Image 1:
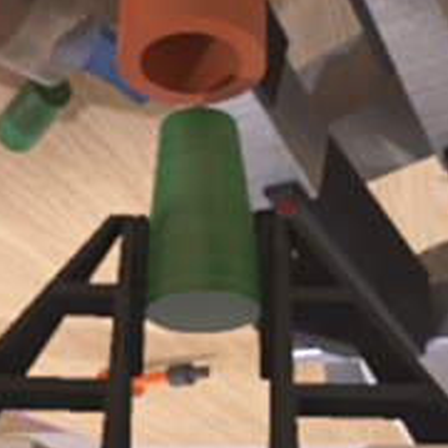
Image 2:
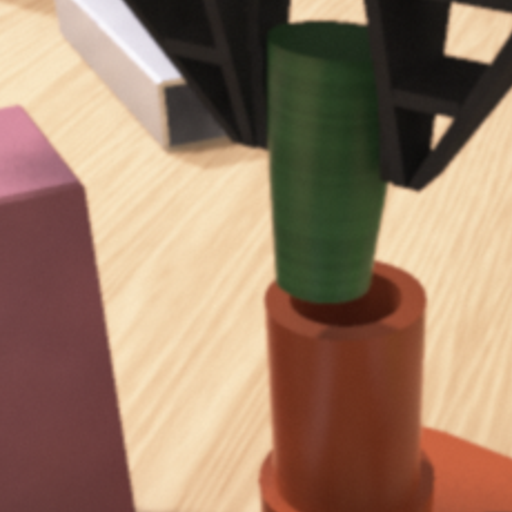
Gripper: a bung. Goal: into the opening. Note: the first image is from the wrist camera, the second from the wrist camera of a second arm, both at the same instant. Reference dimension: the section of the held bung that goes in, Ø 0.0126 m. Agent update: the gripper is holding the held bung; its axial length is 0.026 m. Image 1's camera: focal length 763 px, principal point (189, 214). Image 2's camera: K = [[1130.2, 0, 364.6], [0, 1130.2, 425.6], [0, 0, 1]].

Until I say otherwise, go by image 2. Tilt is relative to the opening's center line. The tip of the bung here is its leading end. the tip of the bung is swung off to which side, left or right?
left
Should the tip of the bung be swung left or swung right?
It should be swung right.
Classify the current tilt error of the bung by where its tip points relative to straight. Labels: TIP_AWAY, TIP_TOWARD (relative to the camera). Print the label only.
TIP_TOWARD
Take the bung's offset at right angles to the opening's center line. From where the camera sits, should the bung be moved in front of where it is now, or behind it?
behind
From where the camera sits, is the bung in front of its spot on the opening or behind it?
in front
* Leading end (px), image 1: (198, 130)
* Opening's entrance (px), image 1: (190, 65)
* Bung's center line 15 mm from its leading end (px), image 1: (201, 231)
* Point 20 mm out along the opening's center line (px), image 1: (186, 207)
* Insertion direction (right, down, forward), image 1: [0.03, -0.91, 0.42]
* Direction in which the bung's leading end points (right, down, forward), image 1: [-0.02, -0.87, 0.49]
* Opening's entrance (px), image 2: (345, 296)
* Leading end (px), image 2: (322, 279)
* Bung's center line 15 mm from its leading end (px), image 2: (330, 147)
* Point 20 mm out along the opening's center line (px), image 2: (344, 132)
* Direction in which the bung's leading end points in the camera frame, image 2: [-0.08, 0.82, 0.57]
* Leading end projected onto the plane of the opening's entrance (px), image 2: (323, 324)
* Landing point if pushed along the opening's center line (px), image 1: (199, 93)
